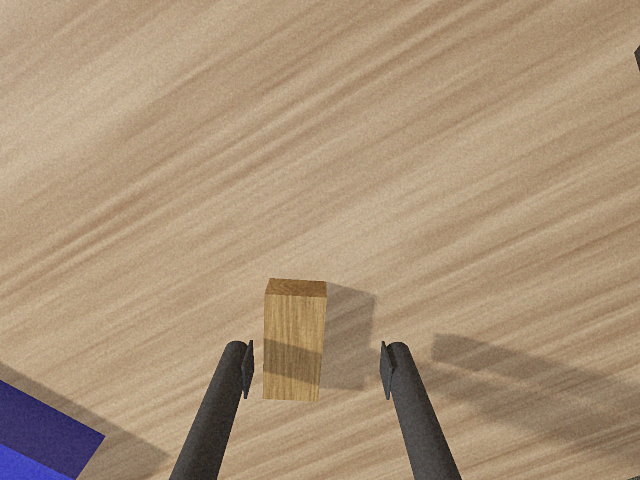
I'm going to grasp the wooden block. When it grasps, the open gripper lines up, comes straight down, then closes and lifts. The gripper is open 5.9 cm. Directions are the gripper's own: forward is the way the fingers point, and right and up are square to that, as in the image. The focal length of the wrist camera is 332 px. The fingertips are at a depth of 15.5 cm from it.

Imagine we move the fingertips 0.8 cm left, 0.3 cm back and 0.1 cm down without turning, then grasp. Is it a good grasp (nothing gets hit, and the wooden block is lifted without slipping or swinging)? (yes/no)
no

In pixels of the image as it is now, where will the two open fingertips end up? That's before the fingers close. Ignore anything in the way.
[234, 361] and [363, 362]

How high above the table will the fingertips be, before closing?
2.3 cm

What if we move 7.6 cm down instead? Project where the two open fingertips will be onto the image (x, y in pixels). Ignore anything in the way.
[261, 472] and [370, 473]

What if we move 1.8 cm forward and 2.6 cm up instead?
[257, 286] and [377, 287]

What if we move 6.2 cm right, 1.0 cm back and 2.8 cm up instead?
[396, 314] and [538, 315]
